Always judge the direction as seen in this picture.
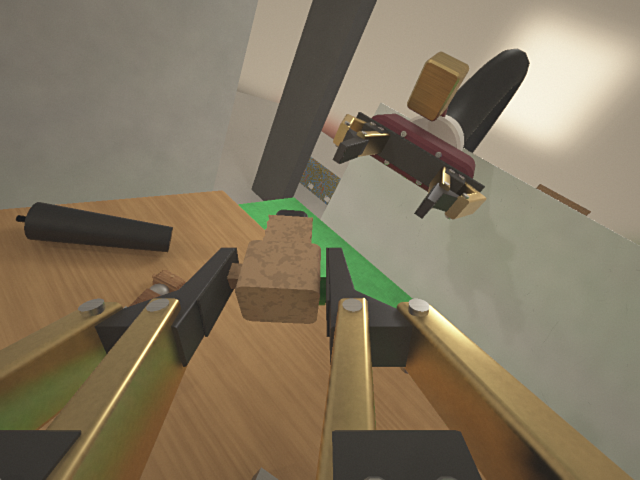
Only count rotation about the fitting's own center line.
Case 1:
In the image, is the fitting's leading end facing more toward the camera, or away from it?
Away
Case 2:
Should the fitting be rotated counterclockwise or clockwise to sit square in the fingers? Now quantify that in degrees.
Counterclockwise, 5°
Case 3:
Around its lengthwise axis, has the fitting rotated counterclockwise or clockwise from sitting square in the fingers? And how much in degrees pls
Clockwise, 5°
